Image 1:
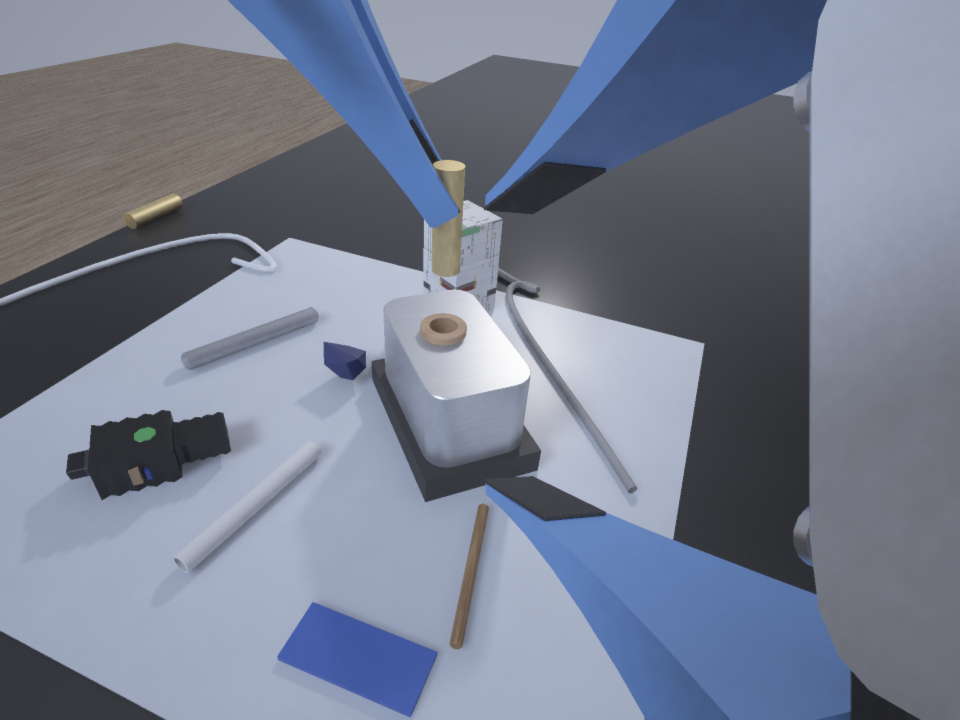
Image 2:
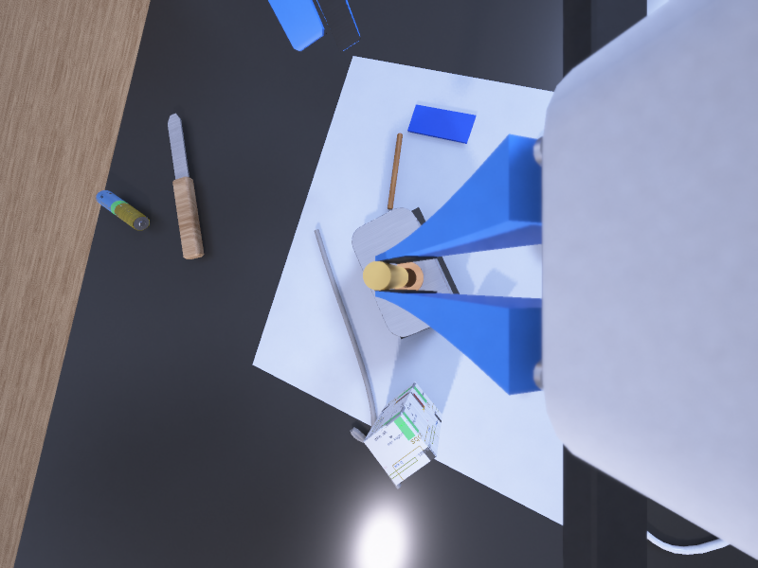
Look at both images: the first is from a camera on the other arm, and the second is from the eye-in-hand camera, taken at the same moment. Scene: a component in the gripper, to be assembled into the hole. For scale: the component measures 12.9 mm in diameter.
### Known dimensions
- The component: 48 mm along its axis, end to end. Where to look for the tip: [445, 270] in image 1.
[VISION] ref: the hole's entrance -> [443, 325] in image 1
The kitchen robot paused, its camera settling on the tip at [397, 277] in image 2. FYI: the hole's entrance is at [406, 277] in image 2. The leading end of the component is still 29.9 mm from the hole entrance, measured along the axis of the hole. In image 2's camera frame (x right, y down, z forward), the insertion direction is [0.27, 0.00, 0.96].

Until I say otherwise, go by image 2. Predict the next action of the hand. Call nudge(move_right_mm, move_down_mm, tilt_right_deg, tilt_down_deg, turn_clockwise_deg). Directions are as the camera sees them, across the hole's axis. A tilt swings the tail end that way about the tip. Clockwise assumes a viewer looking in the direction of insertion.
nudge(0.1, -0.1, 0, 0, 0)
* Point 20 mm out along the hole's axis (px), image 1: [444, 289]
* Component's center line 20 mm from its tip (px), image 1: [447, 228]
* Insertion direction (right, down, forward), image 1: [-0.06, 0.80, 0.59]
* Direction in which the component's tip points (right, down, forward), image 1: [-0.06, 0.80, 0.59]
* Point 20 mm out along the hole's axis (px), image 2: [401, 277]
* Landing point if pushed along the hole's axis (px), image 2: [406, 277]
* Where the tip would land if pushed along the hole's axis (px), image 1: [443, 325]
